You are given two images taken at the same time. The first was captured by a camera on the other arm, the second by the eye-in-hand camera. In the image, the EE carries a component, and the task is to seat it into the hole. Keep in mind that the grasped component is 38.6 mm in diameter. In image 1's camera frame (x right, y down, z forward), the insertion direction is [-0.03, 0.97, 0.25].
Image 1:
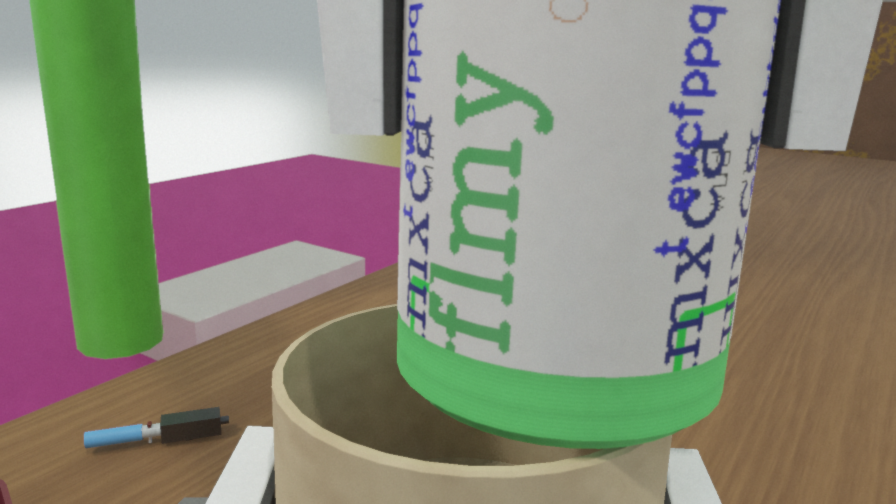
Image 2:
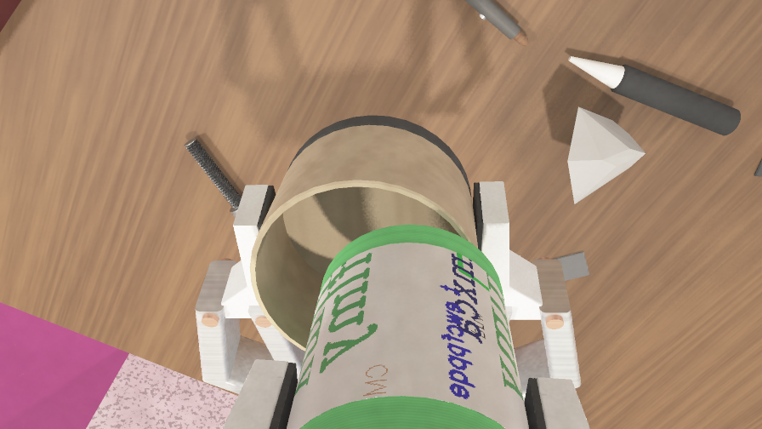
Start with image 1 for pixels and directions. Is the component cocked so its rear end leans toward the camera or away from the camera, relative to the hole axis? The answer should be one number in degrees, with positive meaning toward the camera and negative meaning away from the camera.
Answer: 0
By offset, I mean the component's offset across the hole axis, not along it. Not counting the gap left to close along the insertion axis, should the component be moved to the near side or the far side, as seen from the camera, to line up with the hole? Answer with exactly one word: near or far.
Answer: far
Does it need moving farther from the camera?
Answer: Yes.
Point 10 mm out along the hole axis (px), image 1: (475, 288)
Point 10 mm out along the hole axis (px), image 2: (359, 314)
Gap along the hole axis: 0.0 cm
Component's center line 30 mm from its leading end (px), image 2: (408, 404)
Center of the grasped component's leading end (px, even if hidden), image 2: (411, 296)
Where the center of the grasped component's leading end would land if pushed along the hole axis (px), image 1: (553, 376)
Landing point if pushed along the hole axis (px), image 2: (411, 295)
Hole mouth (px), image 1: (472, 363)
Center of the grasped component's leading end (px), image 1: (553, 374)
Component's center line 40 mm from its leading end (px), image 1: (581, 36)
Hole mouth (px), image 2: (364, 284)
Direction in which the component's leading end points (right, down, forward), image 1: [-0.04, 0.97, 0.24]
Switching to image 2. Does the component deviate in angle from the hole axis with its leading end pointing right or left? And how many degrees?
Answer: 0°
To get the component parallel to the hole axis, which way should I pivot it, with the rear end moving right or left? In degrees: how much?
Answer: 0°
